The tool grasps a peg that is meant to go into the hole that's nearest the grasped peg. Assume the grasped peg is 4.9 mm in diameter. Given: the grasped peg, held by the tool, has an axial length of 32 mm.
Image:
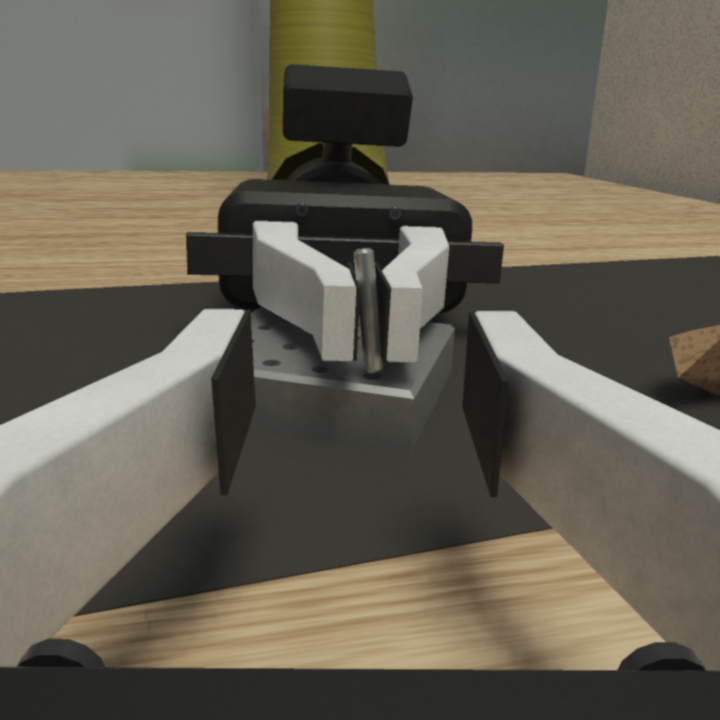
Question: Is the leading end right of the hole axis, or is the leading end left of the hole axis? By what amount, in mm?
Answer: 0.3 mm right

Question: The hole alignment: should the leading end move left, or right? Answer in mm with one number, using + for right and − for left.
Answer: -0.3

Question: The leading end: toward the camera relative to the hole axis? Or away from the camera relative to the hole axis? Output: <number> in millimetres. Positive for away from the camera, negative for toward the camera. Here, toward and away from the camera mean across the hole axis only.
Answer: -4.1

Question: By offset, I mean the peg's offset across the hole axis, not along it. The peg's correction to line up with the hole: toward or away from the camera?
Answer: Away

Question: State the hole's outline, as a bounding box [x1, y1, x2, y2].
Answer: [362, 372, 382, 379]

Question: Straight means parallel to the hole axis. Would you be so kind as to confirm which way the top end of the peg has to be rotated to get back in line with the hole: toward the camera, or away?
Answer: Toward

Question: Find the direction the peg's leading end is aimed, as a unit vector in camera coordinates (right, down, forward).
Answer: [0.09, 0.96, 0.25]

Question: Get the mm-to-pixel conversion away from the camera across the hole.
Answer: 1.4

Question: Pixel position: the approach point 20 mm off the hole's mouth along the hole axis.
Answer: (374, 304)

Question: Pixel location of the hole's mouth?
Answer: (372, 376)

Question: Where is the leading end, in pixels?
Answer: (373, 371)

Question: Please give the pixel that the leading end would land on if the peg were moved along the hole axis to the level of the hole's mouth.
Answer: (373, 381)

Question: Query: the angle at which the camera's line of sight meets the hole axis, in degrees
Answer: 69

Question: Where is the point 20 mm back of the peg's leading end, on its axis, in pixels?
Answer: (367, 296)

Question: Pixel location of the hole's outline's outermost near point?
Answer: (372, 379)
